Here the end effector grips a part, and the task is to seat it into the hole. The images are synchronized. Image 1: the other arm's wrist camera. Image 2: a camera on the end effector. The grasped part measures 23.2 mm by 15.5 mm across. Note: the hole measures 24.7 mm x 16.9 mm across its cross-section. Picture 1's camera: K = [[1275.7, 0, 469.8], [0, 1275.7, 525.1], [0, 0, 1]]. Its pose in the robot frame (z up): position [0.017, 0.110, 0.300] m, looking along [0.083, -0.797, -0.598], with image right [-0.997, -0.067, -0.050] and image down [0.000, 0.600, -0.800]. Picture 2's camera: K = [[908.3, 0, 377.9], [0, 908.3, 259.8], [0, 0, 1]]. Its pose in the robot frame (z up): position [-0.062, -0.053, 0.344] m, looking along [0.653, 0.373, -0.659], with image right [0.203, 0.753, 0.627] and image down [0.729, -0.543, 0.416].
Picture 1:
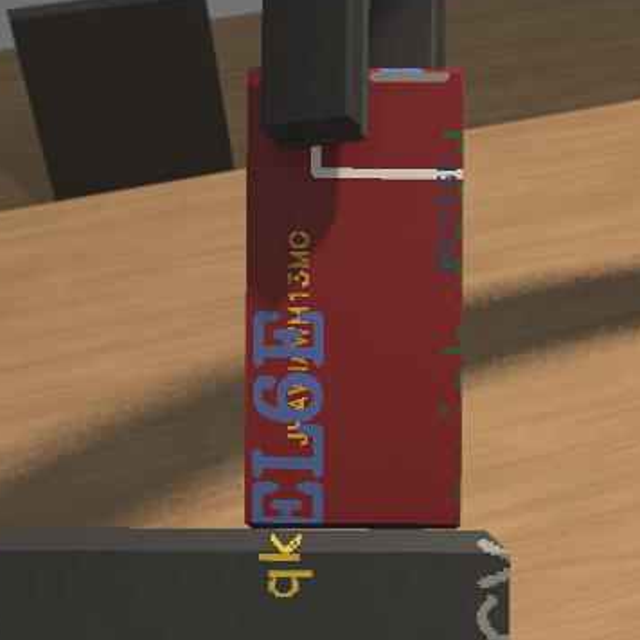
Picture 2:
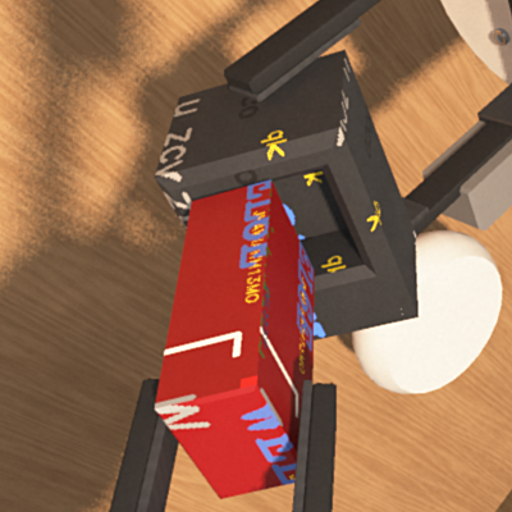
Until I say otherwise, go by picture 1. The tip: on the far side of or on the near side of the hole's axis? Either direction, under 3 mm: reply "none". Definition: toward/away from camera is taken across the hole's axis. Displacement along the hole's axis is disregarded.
Far side
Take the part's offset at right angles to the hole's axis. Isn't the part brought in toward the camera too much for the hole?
No
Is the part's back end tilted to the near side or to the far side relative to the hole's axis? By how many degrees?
Near side, 3 deg
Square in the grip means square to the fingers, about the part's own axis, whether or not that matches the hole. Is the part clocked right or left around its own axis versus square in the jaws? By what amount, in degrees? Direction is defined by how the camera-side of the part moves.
Right, 18 deg
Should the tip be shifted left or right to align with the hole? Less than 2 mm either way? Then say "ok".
Left
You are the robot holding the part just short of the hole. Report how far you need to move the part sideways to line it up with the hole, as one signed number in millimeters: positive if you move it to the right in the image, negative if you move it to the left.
-4.3 mm
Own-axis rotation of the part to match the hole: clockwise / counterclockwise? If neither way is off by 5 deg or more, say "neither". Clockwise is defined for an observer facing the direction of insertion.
neither
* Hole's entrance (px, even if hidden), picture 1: [319, 535]
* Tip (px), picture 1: [358, 528]
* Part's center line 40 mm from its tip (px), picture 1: [360, 176]
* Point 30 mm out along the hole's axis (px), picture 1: [322, 259]
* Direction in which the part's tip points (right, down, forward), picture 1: [-0.01, 1.00, 0.00]
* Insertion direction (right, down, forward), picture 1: [0.00, 1.00, -0.06]
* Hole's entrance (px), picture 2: [302, 235]
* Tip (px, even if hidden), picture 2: [255, 235]
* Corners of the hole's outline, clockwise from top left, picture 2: [235, 197], [321, 175], [364, 271], [284, 290]
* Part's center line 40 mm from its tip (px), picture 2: [241, 397]
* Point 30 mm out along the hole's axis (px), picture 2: [289, 352]
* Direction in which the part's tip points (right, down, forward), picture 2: [-0.05, -0.65, 0.75]
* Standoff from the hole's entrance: 1.1 mm
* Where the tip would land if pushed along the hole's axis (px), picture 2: [255, 231]
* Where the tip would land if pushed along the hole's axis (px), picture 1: [358, 538]
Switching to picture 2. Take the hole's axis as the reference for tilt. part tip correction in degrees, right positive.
3
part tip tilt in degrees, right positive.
-3
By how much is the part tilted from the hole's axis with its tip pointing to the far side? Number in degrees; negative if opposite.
+1
